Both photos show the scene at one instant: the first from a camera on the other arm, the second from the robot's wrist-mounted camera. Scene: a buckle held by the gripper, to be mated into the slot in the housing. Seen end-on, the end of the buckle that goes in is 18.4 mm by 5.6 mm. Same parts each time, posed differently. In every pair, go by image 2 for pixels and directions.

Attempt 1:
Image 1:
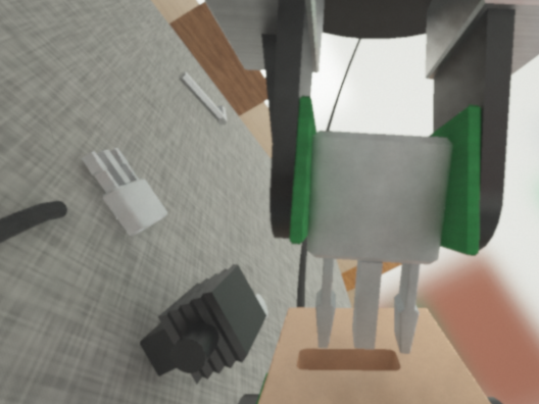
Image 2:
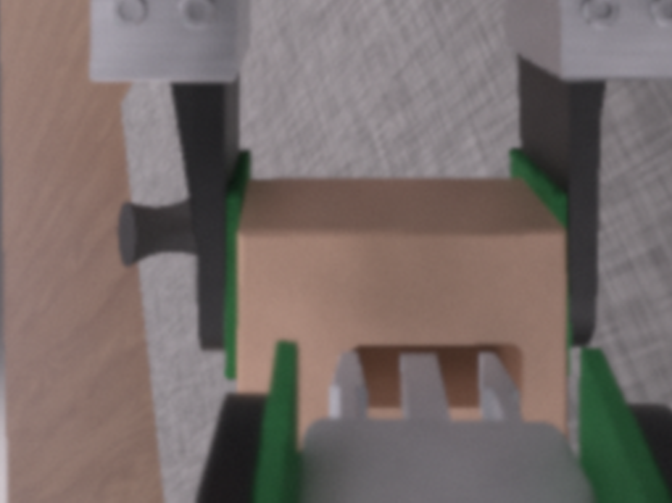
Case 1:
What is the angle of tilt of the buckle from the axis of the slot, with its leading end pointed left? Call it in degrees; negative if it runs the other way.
-2

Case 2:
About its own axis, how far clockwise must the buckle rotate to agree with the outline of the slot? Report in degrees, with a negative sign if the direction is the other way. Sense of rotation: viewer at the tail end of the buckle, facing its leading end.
0

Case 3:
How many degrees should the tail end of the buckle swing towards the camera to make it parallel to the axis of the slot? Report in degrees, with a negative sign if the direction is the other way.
-8
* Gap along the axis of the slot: 5 mm

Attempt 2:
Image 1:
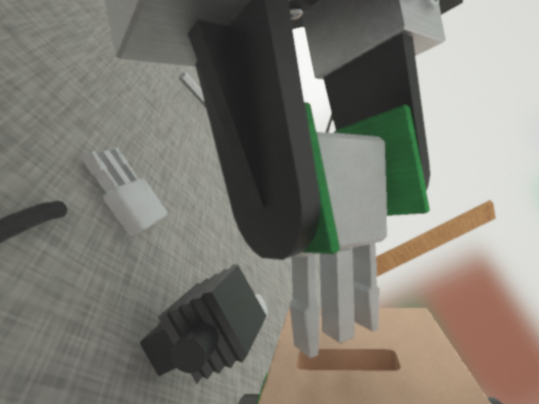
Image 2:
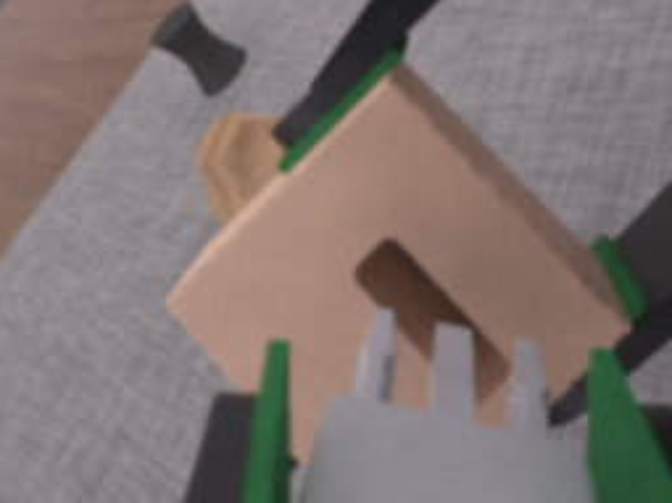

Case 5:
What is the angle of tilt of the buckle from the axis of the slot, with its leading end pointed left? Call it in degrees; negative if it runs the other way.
-1

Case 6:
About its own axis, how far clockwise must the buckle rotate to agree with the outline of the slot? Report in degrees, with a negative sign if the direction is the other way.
38

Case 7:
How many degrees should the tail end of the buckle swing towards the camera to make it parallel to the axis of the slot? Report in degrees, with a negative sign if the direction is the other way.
3
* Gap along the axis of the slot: 5 mm

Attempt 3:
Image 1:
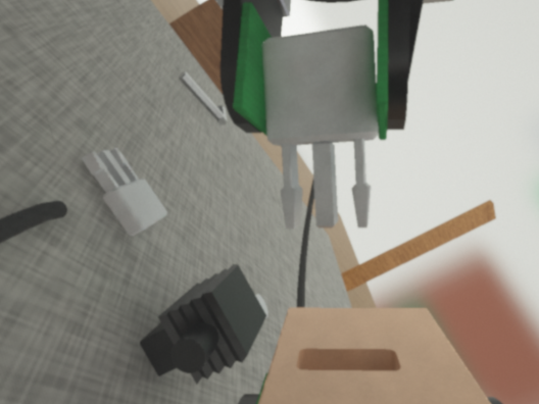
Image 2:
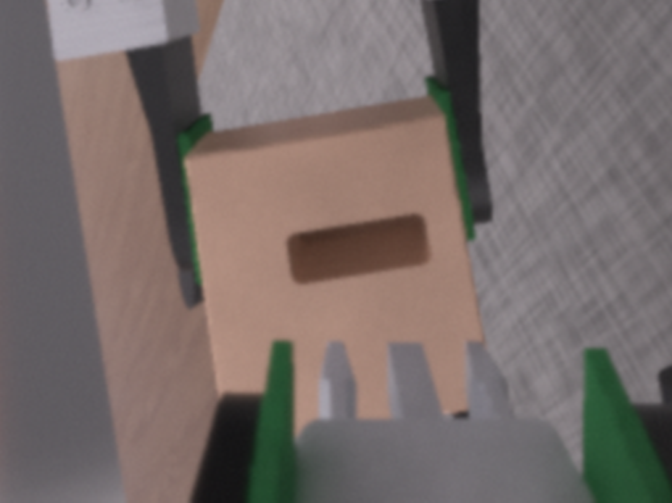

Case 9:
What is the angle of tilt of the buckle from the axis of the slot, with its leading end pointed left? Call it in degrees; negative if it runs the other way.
2

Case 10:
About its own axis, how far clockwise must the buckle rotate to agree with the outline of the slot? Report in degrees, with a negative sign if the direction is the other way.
-10

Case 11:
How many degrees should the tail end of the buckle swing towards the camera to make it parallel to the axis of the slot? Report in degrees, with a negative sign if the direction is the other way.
0
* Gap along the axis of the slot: 25 mm

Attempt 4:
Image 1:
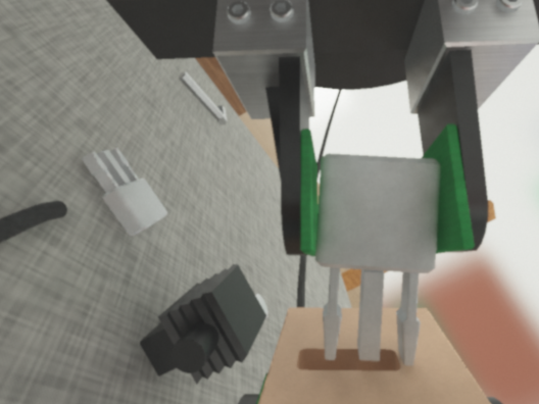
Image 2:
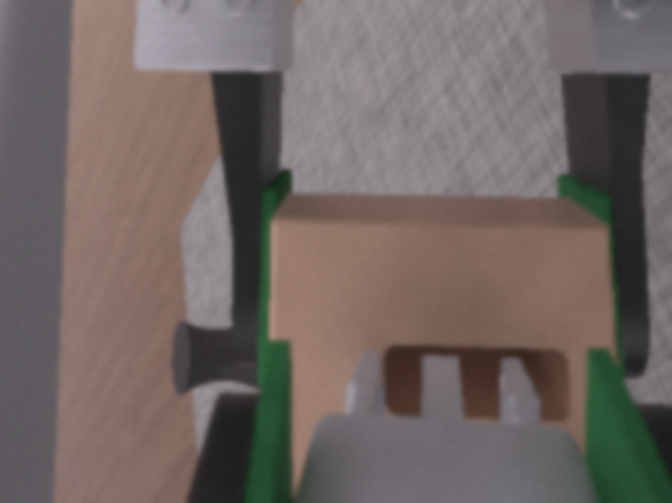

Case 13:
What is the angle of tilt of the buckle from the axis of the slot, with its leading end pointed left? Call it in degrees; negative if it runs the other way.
-4

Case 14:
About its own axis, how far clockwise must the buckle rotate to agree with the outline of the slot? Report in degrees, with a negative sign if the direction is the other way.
0

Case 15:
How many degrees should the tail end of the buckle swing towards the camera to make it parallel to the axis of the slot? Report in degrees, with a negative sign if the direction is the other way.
1
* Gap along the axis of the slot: 1 mm

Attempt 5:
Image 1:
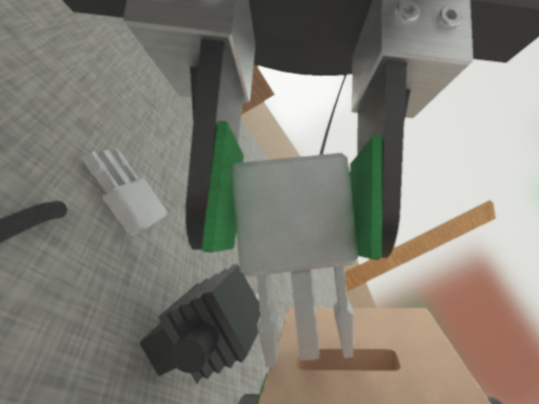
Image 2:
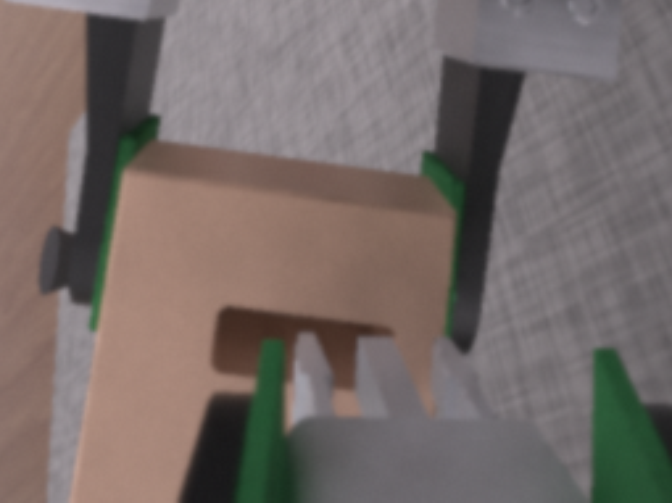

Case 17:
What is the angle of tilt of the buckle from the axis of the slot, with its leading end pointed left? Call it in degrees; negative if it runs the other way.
5

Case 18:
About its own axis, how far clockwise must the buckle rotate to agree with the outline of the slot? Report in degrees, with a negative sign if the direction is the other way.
3

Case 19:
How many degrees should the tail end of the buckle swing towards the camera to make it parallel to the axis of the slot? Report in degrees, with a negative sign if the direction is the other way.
3
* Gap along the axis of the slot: 1 mm
